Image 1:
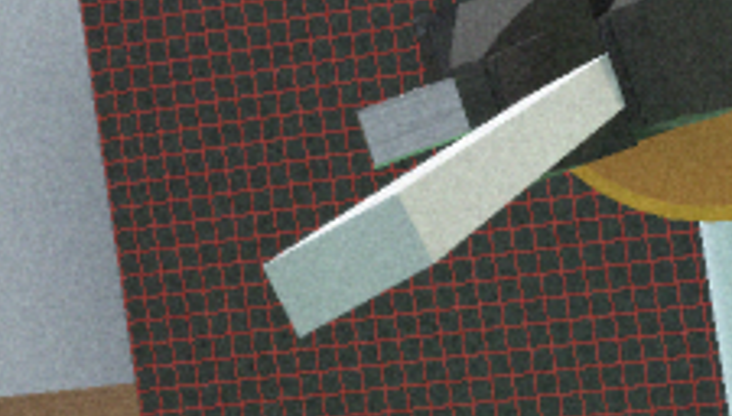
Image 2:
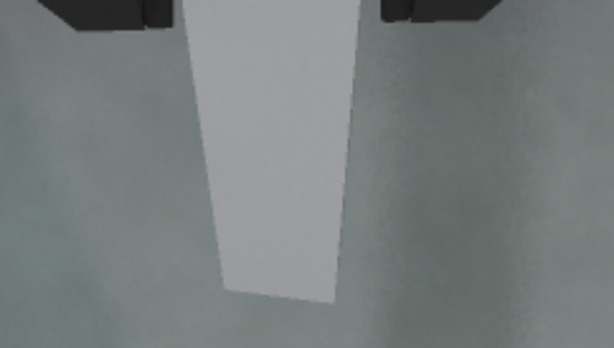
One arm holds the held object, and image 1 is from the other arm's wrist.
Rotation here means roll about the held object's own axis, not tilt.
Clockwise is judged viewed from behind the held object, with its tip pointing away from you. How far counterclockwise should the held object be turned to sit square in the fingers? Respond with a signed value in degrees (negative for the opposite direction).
+9

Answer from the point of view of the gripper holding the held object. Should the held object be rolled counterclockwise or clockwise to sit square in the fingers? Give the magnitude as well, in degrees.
counterclockwise, 9°

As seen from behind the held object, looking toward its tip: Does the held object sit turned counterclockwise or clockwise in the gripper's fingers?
clockwise
